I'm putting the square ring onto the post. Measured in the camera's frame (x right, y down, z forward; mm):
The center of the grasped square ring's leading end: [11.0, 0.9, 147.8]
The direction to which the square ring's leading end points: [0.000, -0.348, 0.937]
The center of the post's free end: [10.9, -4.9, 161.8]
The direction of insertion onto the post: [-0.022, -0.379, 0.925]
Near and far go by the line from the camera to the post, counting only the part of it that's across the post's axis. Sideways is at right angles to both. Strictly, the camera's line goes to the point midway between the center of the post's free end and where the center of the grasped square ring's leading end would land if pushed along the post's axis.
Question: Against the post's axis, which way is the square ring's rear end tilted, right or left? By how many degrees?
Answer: 1° left
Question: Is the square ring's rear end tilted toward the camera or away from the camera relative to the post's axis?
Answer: toward
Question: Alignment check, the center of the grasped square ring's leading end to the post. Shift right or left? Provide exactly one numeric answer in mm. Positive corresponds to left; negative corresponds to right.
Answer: 0
